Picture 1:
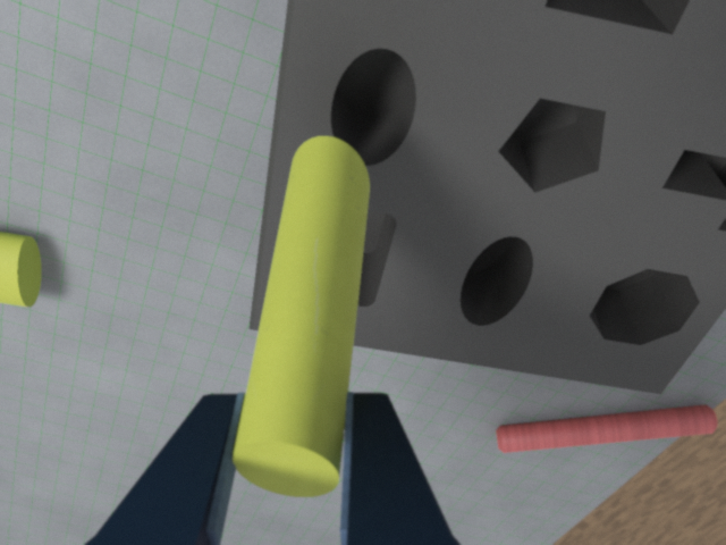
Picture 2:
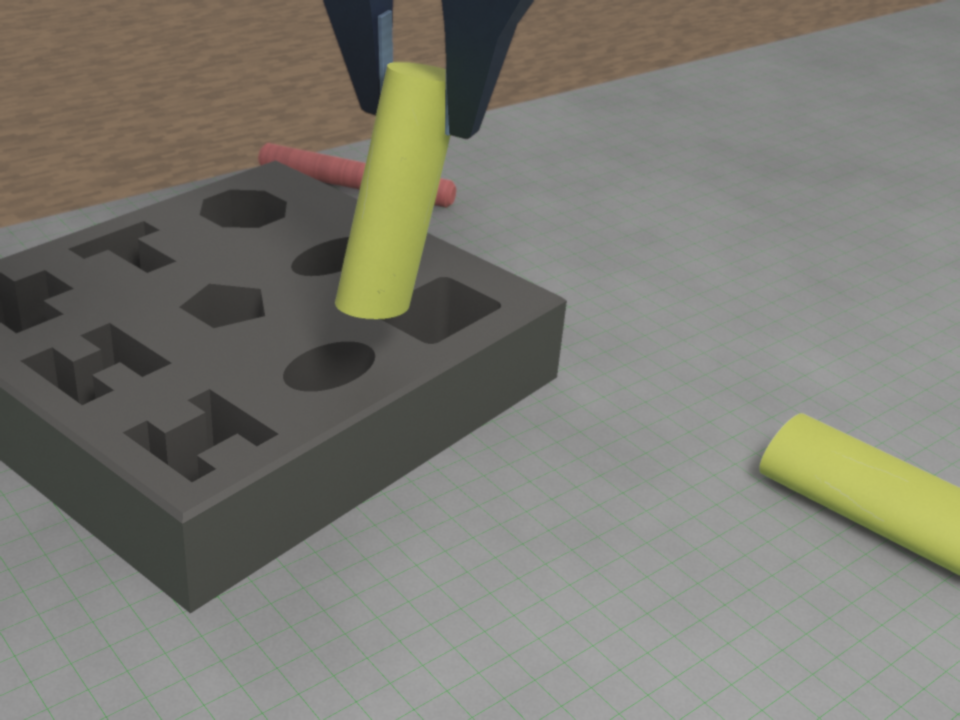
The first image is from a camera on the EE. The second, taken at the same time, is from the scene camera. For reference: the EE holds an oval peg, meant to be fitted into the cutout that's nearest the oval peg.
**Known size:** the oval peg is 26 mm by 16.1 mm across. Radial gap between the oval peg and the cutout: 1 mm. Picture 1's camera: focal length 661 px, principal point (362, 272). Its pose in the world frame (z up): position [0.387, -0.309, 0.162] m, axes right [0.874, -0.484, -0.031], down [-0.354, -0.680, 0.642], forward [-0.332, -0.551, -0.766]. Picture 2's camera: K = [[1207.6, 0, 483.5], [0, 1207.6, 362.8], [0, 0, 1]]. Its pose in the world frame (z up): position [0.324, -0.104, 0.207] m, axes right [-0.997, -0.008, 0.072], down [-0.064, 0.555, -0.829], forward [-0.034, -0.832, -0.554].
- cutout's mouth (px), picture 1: (372, 110)
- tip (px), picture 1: (330, 183)
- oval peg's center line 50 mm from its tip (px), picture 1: (295, 413)
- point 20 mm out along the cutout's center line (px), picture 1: (370, 157)
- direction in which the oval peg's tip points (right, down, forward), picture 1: [0.08, -0.82, 0.57]
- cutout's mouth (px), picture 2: (329, 365)
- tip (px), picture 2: (372, 303)
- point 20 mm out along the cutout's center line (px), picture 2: (330, 299)
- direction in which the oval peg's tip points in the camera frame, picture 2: [-0.25, 0.90, 0.36]
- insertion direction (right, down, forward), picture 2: [-0.07, 0.83, 0.55]
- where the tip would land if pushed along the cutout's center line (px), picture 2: (371, 363)
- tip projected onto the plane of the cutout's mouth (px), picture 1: (336, 139)
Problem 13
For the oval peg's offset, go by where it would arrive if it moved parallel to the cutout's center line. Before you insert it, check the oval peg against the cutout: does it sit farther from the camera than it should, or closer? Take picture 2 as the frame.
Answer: Farther
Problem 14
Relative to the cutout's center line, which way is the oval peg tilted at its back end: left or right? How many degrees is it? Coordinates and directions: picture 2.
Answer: right, 11°
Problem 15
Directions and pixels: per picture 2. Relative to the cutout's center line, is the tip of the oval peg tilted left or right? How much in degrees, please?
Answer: left, 11°
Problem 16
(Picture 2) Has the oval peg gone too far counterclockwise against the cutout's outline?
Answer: Yes
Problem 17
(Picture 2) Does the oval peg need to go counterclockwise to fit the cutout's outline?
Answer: No
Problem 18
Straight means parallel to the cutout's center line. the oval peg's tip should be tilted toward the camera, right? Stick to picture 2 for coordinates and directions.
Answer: no
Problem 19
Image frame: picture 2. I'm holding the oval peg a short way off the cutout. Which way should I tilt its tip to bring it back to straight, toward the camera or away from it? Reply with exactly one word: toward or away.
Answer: away
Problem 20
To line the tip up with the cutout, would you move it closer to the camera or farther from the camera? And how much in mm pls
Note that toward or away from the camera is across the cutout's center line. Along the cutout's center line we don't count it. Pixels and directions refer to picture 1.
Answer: closer, 8 mm
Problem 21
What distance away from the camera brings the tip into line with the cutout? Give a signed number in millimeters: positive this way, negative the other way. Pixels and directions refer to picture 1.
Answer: -8
